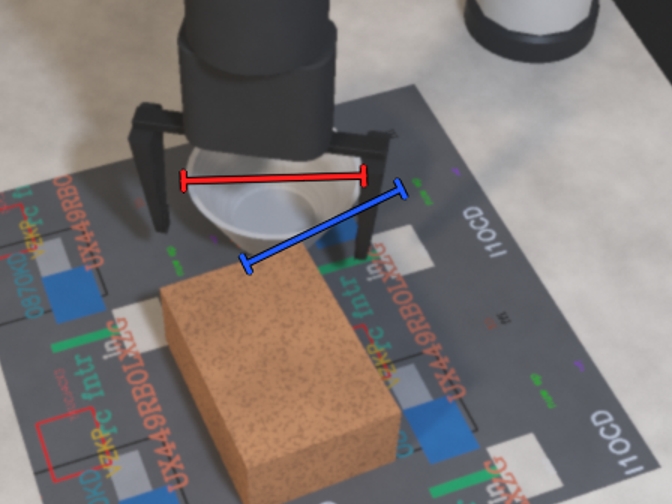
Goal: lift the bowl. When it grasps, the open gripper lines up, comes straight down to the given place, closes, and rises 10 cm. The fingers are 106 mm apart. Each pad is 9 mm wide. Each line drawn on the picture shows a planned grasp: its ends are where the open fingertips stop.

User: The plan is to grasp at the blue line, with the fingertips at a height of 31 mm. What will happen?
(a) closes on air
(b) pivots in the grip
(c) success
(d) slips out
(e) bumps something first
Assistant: d
